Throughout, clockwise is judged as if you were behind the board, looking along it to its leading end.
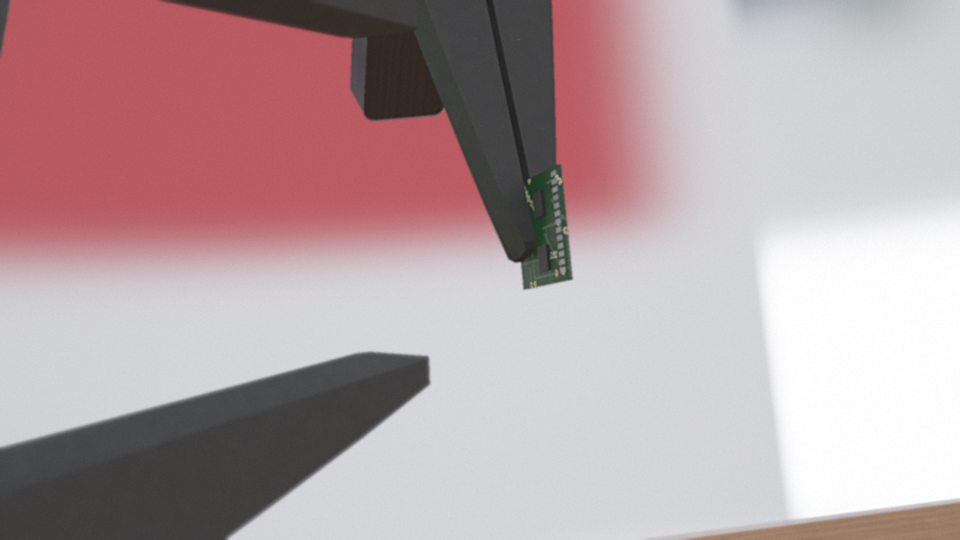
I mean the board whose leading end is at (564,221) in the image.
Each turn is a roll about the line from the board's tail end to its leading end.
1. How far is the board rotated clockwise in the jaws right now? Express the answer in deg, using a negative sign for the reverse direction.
-0.2
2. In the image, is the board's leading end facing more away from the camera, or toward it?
toward
